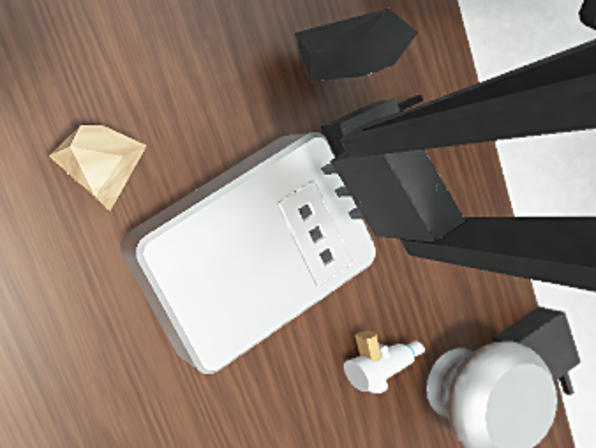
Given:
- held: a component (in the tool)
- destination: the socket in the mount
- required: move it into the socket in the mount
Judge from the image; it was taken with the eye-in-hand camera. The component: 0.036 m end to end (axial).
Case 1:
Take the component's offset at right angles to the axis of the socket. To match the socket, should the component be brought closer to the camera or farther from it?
Closer
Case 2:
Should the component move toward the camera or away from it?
toward
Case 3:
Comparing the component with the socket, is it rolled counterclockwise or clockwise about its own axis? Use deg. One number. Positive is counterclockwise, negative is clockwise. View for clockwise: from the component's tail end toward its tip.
2
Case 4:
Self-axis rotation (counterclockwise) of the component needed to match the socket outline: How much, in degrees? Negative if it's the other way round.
-2
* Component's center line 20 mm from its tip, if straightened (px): (393, 192)
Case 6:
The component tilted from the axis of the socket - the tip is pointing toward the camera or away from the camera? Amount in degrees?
Away, 11°
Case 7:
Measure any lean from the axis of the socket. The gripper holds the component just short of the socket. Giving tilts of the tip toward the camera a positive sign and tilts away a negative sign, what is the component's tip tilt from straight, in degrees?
-11°
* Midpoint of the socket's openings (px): (317, 234)
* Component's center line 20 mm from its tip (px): (381, 189)
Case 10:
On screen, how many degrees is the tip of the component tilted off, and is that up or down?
2°, down
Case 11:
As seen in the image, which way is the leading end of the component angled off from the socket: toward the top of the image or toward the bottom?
bottom
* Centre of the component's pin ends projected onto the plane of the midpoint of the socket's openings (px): (335, 191)
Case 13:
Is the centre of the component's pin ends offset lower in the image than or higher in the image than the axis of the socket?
Higher
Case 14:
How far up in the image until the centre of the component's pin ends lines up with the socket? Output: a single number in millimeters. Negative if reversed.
-13.4
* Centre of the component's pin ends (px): (339, 191)
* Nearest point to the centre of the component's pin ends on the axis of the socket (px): (320, 234)
